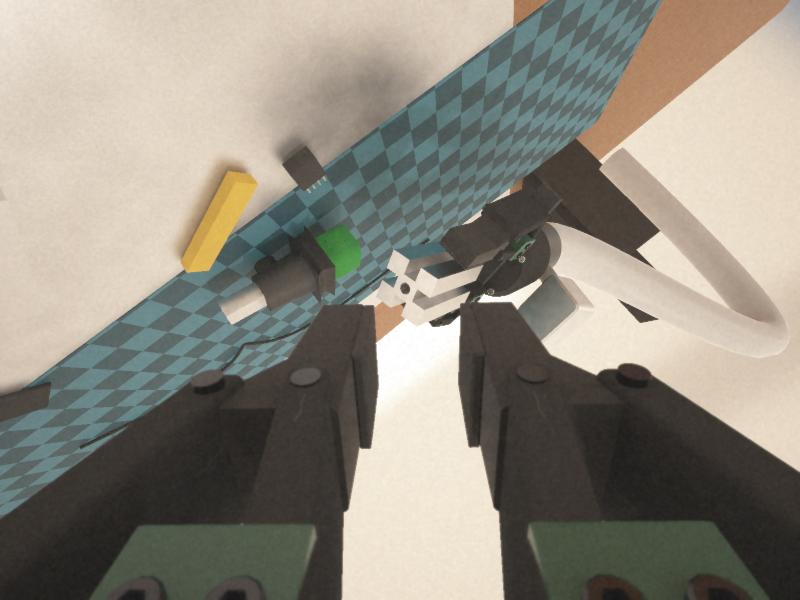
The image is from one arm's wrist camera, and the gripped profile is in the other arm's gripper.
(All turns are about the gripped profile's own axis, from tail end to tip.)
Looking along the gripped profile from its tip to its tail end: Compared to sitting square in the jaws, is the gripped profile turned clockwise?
no

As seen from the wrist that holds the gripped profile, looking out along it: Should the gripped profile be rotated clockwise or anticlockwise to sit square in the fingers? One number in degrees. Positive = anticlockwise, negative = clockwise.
15

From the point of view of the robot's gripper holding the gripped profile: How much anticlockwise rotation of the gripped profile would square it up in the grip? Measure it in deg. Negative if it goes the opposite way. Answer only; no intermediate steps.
15

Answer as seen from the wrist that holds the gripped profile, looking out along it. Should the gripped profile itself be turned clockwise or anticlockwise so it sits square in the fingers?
anticlockwise
